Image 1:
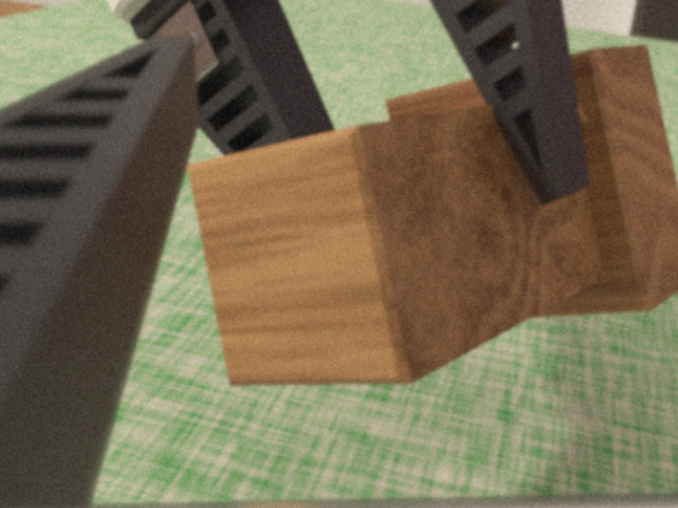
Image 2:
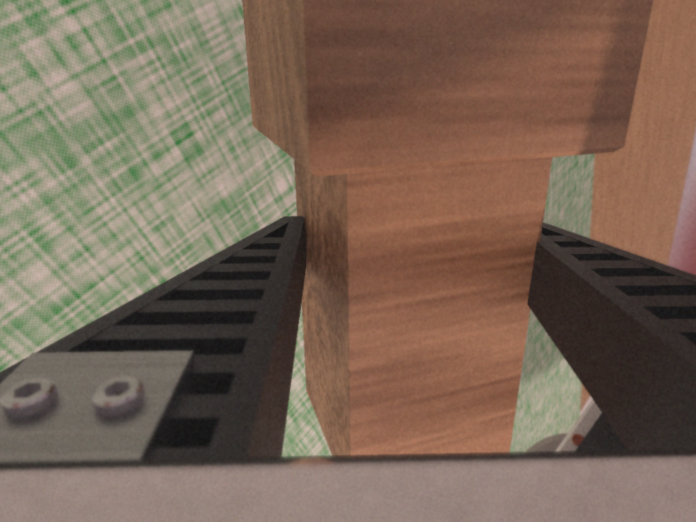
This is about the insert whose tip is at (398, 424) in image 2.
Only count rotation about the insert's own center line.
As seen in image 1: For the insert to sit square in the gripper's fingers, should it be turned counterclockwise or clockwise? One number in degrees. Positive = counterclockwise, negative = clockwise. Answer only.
17
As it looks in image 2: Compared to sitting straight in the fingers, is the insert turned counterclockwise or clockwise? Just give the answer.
counterclockwise
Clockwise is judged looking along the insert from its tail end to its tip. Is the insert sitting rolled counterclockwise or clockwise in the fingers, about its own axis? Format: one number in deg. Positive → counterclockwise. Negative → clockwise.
17
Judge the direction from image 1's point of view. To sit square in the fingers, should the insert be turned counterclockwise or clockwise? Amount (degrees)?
17° counterclockwise
